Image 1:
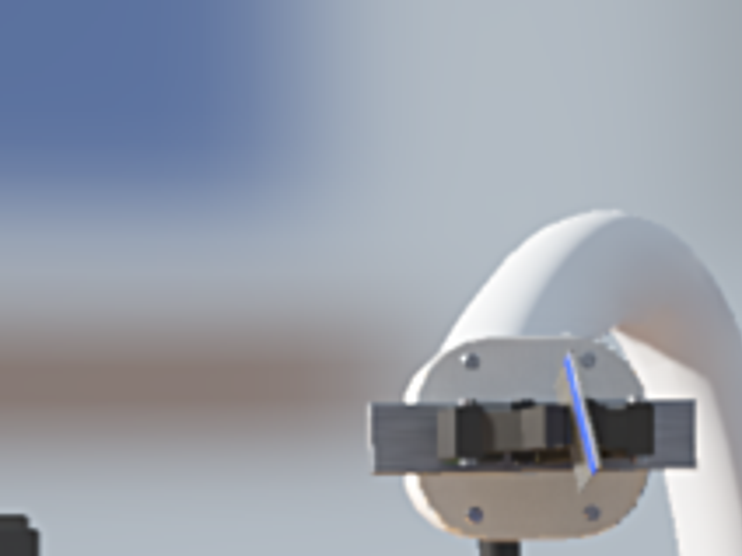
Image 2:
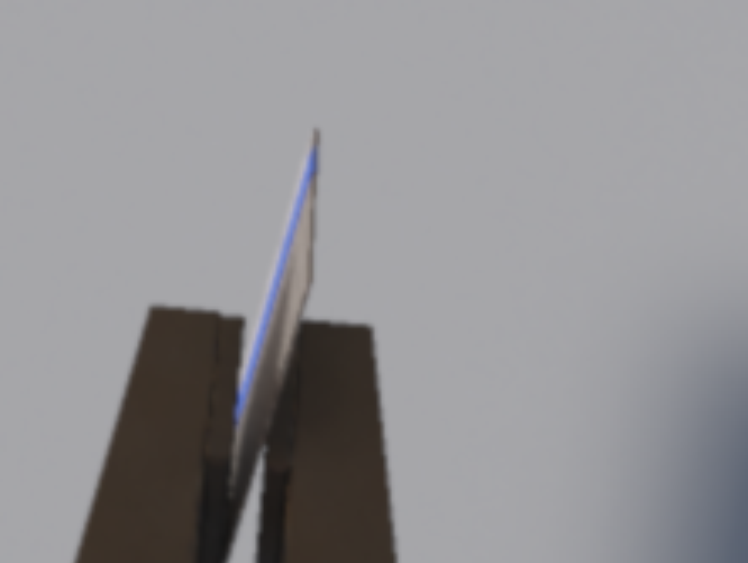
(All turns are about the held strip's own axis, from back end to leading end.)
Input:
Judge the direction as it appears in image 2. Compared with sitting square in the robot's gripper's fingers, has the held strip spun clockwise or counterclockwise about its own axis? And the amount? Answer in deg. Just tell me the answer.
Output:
Clockwise, 10°

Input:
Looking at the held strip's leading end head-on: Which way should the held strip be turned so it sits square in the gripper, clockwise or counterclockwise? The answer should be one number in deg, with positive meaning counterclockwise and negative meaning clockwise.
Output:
-10

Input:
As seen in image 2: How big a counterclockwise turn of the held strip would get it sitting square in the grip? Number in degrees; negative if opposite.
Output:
10
